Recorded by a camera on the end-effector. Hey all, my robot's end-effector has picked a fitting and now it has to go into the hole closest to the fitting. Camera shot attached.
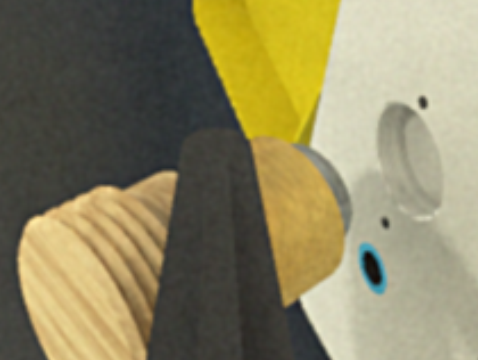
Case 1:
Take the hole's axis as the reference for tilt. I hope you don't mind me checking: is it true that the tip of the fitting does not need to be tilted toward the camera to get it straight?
No

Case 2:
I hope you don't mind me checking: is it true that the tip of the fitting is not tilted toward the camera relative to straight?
Yes

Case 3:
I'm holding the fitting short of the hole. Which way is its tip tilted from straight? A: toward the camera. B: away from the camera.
B

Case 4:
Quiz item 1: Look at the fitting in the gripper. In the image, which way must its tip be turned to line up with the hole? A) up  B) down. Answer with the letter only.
B

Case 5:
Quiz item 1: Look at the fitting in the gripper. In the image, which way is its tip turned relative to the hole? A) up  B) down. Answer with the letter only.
A

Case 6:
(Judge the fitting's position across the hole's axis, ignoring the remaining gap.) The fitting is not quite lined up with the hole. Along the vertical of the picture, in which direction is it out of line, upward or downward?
Downward

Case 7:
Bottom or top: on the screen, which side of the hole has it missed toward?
bottom

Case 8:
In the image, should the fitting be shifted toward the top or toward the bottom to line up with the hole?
Toward the top

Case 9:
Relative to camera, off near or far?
Far

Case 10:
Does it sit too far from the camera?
Yes.
